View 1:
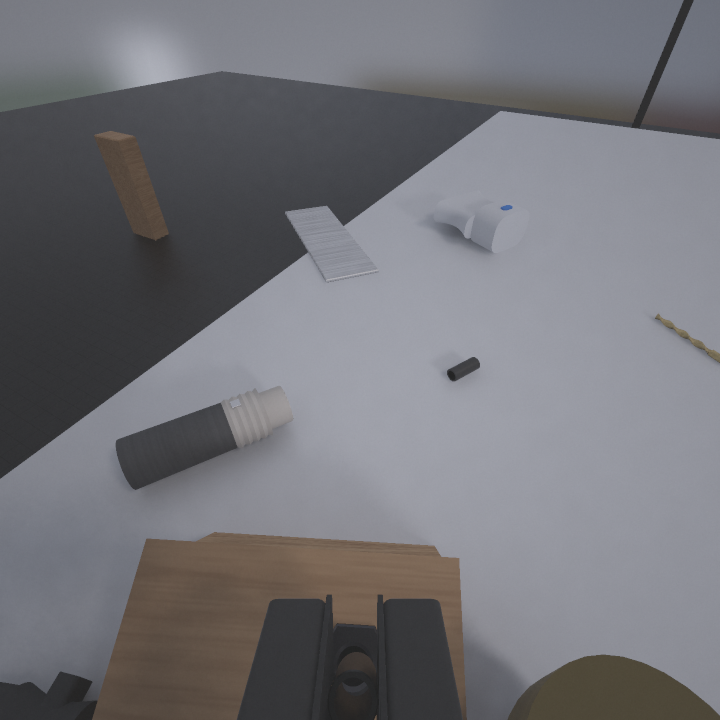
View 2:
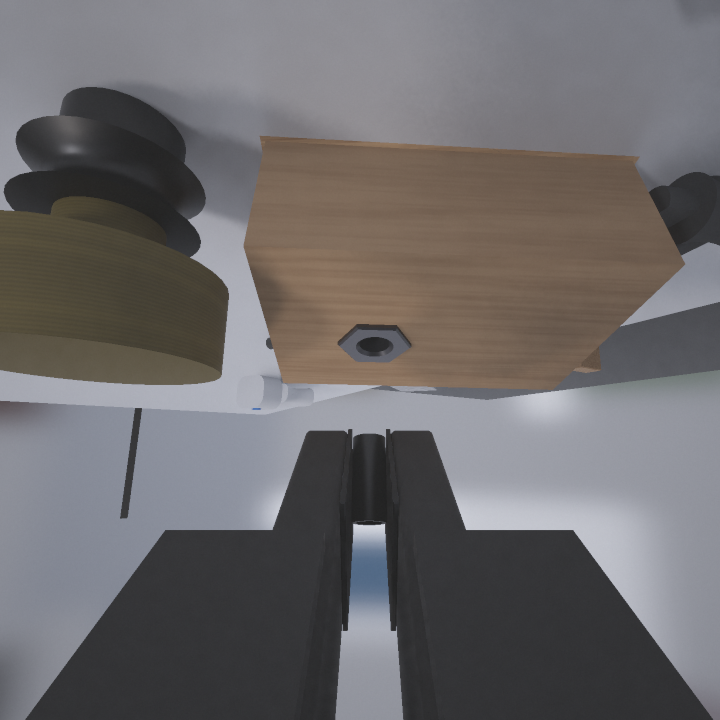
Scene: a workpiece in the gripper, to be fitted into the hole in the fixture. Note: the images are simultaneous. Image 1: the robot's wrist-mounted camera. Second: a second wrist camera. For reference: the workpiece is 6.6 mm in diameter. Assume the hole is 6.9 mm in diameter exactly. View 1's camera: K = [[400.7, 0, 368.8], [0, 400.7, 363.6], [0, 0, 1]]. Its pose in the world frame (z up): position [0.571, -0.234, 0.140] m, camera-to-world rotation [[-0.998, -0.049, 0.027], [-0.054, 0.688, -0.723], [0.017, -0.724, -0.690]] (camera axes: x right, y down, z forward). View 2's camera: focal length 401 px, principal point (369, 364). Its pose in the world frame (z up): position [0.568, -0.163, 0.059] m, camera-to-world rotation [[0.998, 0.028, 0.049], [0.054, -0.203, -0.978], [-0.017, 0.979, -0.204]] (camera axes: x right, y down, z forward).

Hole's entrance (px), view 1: (353, 666)
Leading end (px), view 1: (356, 676)
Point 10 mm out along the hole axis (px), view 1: (351, 675)
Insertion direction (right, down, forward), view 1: [0.00, 0.48, 0.88]
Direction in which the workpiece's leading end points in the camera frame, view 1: [0.00, 0.48, 0.88]
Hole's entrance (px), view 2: (374, 347)
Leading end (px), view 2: (369, 438)
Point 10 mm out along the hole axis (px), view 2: (375, 387)
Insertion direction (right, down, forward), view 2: [0.00, -0.87, 0.49]
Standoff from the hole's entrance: 20.9 mm
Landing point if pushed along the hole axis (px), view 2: (369, 350)
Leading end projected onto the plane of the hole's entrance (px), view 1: (359, 656)
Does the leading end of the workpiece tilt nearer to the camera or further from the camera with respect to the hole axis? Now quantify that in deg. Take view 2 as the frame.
0 degrees
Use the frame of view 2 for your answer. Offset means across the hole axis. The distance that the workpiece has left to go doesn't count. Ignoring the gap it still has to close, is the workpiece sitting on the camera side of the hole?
No
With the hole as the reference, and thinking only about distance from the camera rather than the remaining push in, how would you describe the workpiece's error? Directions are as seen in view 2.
Further from the camera than the target
